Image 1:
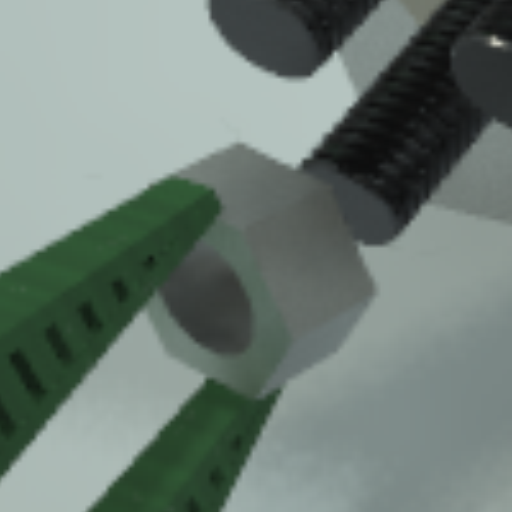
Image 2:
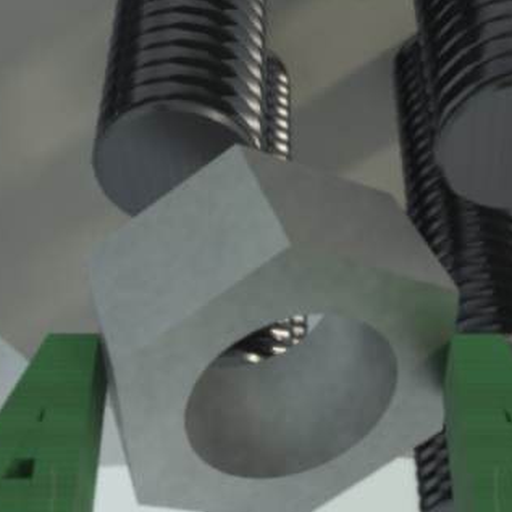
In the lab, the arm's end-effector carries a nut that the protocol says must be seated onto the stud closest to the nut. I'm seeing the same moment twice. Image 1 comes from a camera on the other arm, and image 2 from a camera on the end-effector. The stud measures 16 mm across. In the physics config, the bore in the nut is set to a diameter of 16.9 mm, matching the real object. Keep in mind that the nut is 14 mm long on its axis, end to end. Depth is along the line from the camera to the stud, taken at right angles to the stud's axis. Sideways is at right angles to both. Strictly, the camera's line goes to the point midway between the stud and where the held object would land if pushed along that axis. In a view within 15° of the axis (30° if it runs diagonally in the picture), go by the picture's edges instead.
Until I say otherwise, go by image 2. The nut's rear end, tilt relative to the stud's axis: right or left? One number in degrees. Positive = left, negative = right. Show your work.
Leading end at [244, 292]
10 mm back along its center line: [279, 370]
If it were straight, that would be at [241, 388]
The difference has a component of 35.5 px right
At about 12.75 px/mm, that's 35.5 / 12.75 = 2.8 mm
Its rear end leans asin(2.8 / 10) = 16° that way, so its leading end points left
=> -16

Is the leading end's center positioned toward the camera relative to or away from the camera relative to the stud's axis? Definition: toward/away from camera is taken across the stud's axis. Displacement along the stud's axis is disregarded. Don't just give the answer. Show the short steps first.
Image 2: leading end at [244, 292], stud at [178, 173]
Image 1: leading end at [290, 247], stud at [344, 207]
Let g be the gap along the axis, d the offset away from image 2's camera, and s the offset to the right in image 2
s ≈ 6.3 mm
In image 2 it looks 9.4 mm out along the axis: 0.68 g + 0.73 d - 0.04 s = 9.4
In image 1 it looks 7.8 mm out along the axis: 0.88 g - 0.25 d - 0.41 s = 7.8
Solving: g = 12.3 mm, d = 1.8 mm
=> Away

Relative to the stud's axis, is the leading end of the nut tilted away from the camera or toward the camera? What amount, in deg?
Away, 11°

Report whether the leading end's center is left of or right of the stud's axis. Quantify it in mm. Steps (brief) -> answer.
Leading end at [244, 292], stud at [178, 173]
Gap along the axis ≈ 12.3 mm
Pushed straight on, it lands at [246, 191]
Its miss has a component of 69.3 px right
Scale that way ≈ 10.98 px/mm
Offset = 69.3 / 10.98 = 6.3 mm
=> Right, 6.3 mm
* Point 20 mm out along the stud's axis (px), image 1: [252, 316]
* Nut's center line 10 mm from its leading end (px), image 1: [227, 281]
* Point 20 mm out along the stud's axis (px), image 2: [163, 348]
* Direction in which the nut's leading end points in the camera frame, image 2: [-0.28, -0.64, 0.71]
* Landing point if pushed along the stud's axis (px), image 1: [347, 180]

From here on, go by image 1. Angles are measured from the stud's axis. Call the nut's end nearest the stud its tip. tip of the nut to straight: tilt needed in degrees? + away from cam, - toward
-8°
